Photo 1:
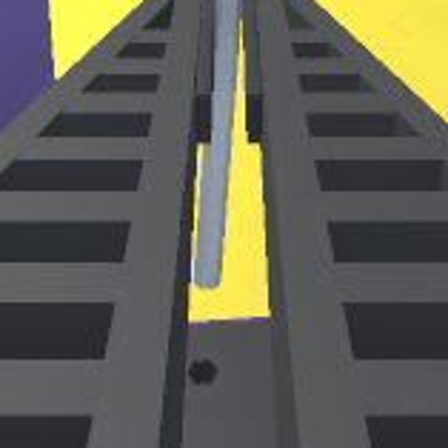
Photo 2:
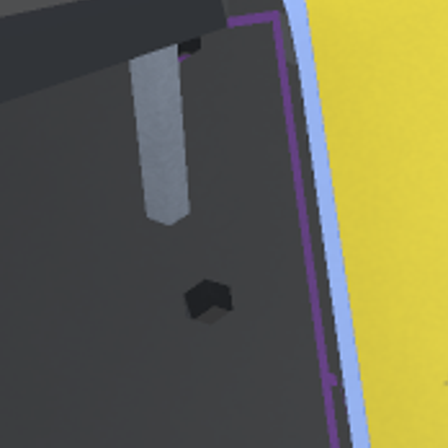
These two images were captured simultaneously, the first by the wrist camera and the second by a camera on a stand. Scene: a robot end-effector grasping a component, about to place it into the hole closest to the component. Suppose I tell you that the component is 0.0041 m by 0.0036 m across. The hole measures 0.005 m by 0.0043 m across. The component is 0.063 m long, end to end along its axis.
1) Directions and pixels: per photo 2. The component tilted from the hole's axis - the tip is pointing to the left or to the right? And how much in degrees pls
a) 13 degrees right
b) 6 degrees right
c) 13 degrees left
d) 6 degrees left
d

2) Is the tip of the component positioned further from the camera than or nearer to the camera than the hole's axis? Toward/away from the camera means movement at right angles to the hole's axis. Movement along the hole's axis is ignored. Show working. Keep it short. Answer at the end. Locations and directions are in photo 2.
Photo 2: tip at (167, 205), hole at (208, 301)
Photo 1: tip at (206, 283), hole at (202, 372)
Let g be the gap along the axis, d the offset away from photo 2's camera, and s the offset to the right in photo 2
s ≈ -0.9 mm
In photo 2 it looks 8.7 mm out along the axis: 0.53 g + 0.85 d = 8.7
In photo 1 it looks 11.4 mm out along the axis: 0.68 g - 0.16 d + 0.72 s = 11.4
Solving: g = 17.6 mm, d = -0.7 mm
Final answer: nearer
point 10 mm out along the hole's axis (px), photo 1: (202, 320)
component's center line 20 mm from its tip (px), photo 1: (216, 157)
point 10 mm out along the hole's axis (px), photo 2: (190, 244)
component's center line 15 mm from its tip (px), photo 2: (158, 112)
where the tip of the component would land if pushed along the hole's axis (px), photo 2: (200, 310)
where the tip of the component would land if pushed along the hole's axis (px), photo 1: (207, 376)

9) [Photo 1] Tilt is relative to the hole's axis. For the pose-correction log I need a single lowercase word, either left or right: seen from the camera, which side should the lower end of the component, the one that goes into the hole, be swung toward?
right

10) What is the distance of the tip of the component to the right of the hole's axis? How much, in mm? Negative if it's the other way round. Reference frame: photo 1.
0.8

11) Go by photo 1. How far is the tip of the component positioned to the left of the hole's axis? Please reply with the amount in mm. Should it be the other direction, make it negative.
-0.8
